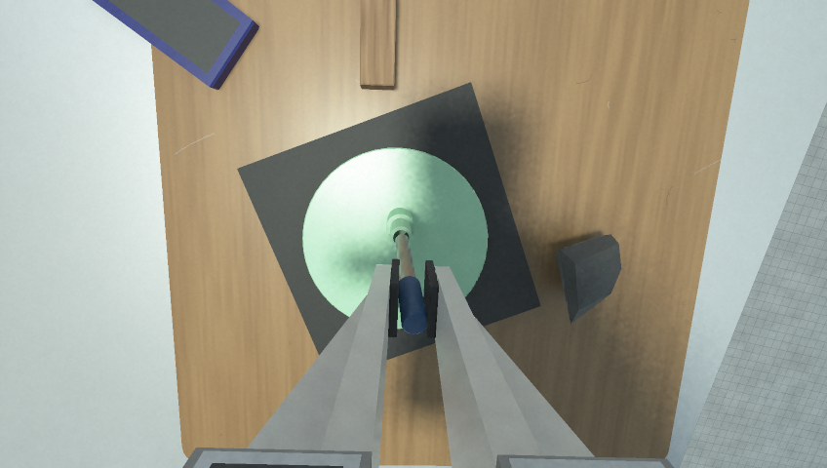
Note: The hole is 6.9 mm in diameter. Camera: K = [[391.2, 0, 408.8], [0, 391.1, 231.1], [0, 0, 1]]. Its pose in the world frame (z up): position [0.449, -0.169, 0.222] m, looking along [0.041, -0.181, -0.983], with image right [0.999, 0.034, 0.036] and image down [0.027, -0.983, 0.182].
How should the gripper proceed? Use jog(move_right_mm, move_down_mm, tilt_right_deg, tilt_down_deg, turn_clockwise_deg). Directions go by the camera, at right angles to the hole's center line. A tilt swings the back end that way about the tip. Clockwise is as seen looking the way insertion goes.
jog(-0.2, 1.4, -3, -13, 0)
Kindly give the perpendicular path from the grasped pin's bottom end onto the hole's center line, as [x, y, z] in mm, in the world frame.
[-0.1, -1.4, 0.0]
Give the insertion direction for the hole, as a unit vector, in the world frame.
[0.00, 0.00, -1.00]
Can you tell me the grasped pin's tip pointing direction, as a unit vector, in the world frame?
[-0.05, 0.22, -0.97]
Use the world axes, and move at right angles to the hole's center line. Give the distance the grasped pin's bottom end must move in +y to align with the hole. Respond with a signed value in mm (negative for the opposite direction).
-1
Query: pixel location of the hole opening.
[401, 237]
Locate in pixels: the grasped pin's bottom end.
[401, 240]
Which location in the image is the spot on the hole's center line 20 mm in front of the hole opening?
[401, 248]
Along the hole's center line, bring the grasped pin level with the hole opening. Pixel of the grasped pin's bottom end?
[401, 234]
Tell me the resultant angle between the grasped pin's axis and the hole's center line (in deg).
13°
